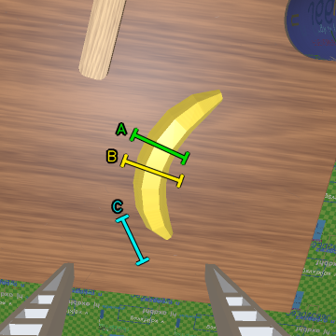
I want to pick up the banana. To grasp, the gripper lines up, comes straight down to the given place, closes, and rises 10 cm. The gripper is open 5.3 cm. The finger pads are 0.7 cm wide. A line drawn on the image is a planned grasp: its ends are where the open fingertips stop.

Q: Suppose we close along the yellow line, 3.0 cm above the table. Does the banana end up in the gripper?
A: No
